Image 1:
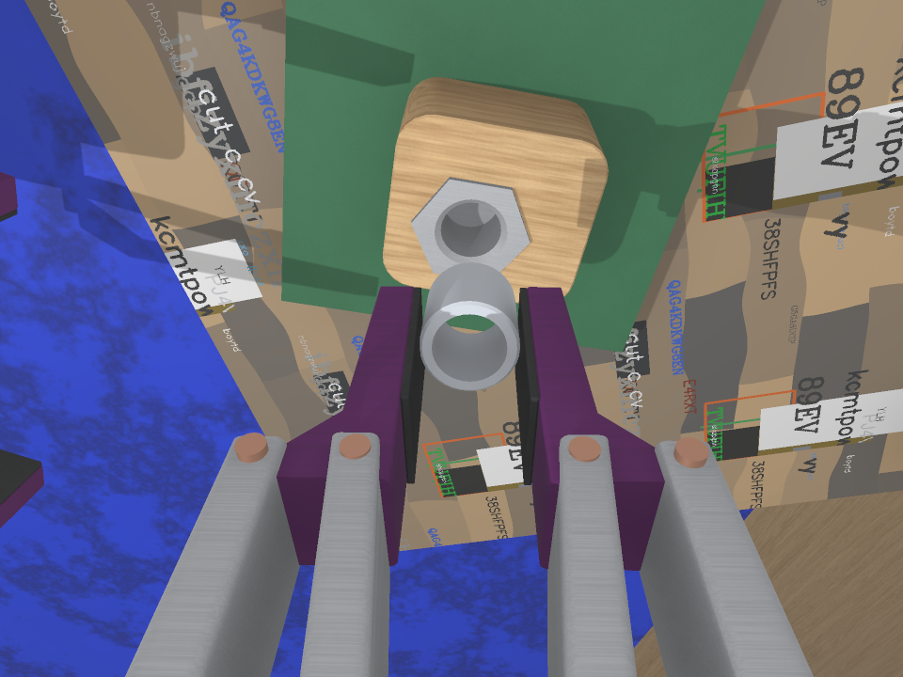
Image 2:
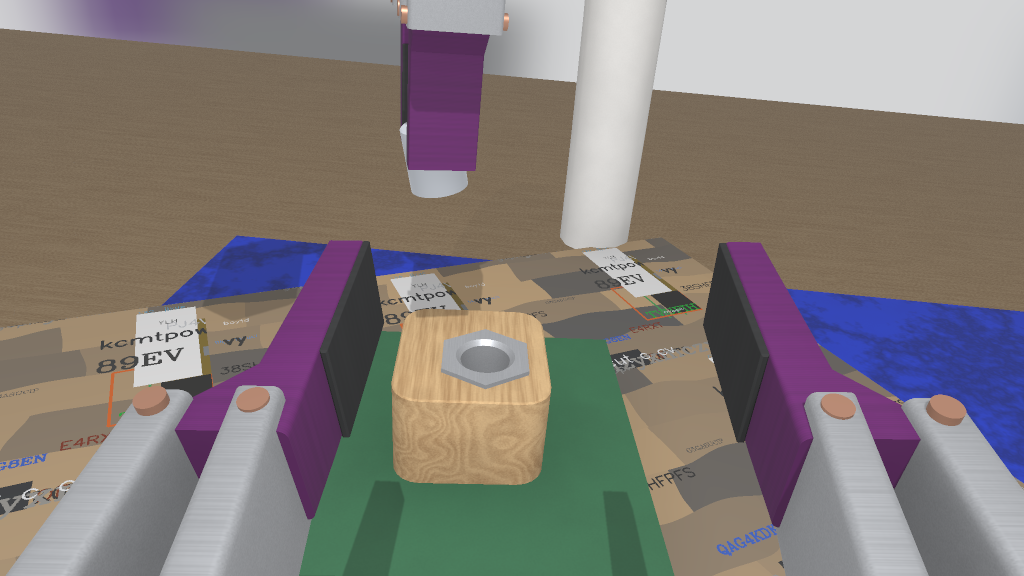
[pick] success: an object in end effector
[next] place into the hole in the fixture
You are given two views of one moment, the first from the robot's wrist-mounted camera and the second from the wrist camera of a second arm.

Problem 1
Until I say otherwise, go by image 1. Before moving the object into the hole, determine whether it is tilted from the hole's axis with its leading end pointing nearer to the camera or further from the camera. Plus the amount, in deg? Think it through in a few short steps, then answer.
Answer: If it were straight, the object would be seen about 34° from end-on
It's seen about 23° from end-on
Its back end leans 34 - 23 = 11° nearer to the camera, so its leading end points further from the camera
So: further, 11 degrees
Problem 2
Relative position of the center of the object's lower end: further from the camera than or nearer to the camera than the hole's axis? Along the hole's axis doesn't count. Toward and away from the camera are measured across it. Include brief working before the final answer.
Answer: Image 1: leading end at [471, 304], hole at [470, 233]
Image 2: leading end at [439, 186], hole at [485, 355]
Let g be the gap along the axis, d the offset away from image 1's camera, and s the offset to the right in image 1
s ≈ 0.2 mm
In image 1 it looks 15.9 mm out along the axis: 0.46 g + 0.89 d = 15.9
In image 2 it looks 58.0 mm out along the axis: 0.83 g + 0.12 d + 0.55 s = 58.0
Solving: g = 72.6 mm, d = -19.7 mm
So: nearer
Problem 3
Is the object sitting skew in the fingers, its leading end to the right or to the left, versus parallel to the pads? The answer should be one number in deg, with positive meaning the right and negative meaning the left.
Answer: 1
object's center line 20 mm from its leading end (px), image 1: [469, 343]
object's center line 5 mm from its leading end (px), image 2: [437, 172]
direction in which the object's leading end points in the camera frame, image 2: [0.09, 0.84, 0.53]
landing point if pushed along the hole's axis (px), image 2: [436, 358]
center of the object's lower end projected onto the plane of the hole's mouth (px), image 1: [471, 176]
